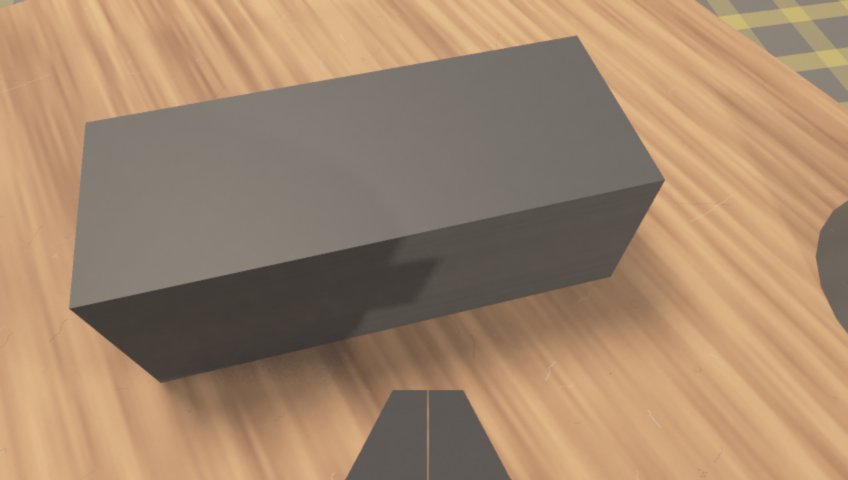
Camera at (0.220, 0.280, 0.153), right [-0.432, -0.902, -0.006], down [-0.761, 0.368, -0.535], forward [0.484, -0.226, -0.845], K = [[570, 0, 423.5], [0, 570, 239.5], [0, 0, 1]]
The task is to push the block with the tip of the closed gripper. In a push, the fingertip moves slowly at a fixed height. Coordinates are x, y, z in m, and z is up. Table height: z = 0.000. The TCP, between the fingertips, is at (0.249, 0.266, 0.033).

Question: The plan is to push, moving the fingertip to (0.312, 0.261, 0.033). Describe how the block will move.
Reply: It slides, and turns clockwise by about 15° (seen from above).

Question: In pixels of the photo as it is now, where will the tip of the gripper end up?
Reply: (342, 191)

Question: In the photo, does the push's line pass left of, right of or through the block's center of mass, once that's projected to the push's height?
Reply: Left of it

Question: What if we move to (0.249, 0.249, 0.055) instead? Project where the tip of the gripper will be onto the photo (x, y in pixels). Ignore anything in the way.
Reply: (514, 347)

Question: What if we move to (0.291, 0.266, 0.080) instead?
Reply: (322, 126)
